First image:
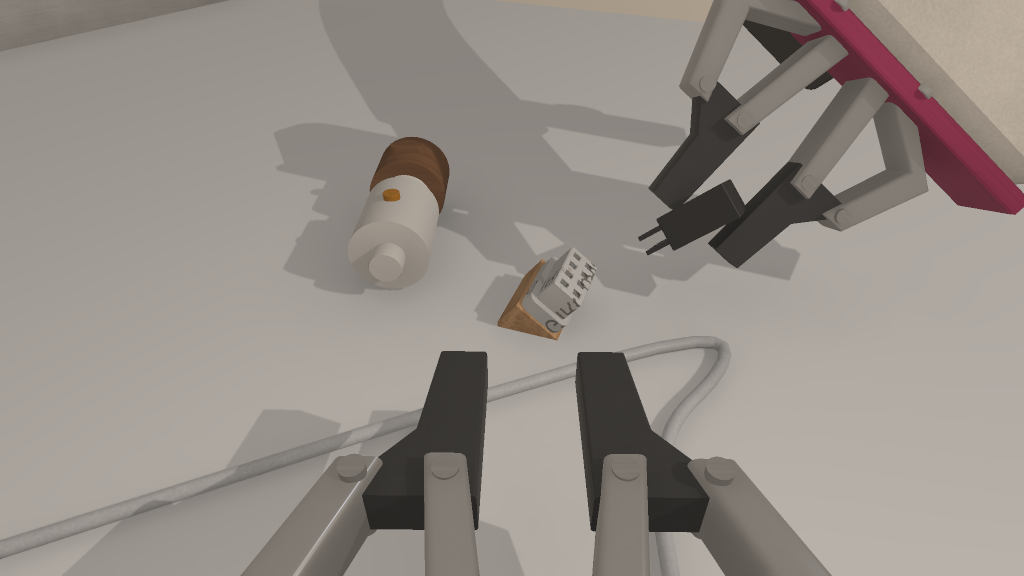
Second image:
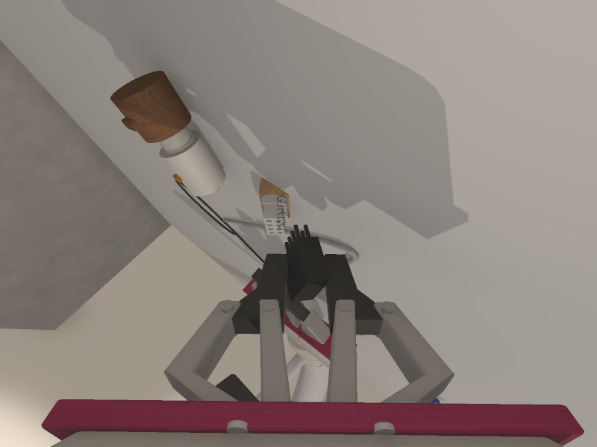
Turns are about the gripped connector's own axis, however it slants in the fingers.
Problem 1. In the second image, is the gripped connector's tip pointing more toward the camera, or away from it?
Away
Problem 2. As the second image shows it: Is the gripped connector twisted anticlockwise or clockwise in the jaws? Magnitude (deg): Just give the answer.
Clockwise, 19 degrees
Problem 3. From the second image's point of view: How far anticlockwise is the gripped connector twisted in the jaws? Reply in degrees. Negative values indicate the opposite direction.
-19
